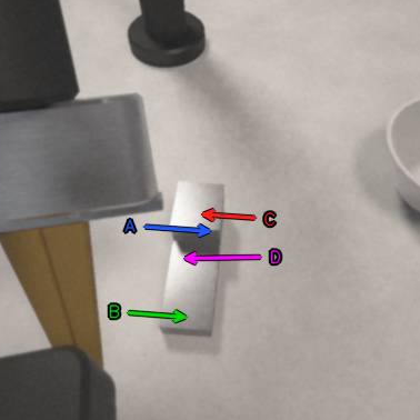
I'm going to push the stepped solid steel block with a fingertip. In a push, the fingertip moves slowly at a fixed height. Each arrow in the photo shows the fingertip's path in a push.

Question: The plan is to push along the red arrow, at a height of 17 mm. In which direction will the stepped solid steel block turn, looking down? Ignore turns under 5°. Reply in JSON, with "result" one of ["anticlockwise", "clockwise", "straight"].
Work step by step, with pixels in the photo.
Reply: The push goes from (254, 217) to (204, 214).
In the photo, it goes mostly left.
The center of mass is at (196, 245).
The push's line passes above the center of mass.
Pushing left, above the center of mass, turns it counterclockwise.
Answer: {"result": "anticlockwise"}
